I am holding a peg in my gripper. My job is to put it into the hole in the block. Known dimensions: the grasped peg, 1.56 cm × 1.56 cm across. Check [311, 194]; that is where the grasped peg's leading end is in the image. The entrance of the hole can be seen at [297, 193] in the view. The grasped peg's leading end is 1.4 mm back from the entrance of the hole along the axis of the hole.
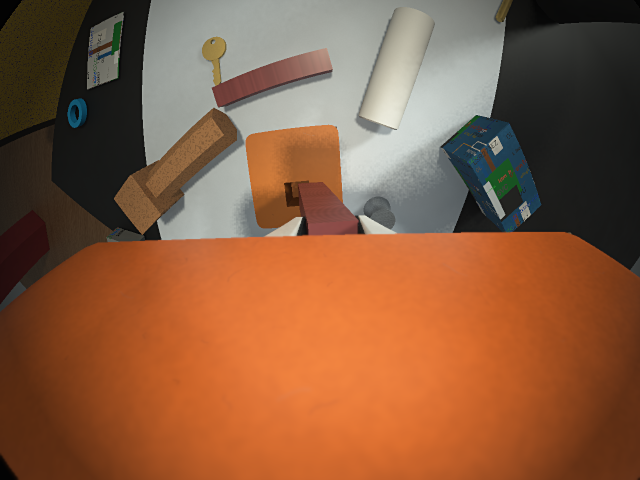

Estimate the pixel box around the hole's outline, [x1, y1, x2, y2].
[284, 180, 311, 206]

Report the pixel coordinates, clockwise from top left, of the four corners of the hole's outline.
[284, 182], [308, 180], [311, 204], [286, 206]

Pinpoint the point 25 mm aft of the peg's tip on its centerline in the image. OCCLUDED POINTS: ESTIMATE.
[315, 204]

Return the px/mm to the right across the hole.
1.6

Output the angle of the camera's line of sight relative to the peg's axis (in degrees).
12

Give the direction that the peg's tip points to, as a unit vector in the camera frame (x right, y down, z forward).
[-0.16, -0.38, 0.91]

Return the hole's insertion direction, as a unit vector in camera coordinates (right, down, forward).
[0.00, -0.39, 0.92]

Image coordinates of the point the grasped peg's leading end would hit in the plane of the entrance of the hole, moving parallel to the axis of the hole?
[311, 194]

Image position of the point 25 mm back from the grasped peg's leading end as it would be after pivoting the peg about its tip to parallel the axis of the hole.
[307, 204]

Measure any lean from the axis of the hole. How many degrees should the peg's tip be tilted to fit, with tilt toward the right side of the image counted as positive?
9°

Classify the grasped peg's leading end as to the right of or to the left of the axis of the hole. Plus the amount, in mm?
8.6 mm right

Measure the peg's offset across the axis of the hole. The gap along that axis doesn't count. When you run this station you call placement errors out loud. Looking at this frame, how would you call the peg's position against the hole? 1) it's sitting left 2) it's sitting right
2

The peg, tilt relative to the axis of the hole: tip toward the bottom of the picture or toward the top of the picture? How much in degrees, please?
1 degree down
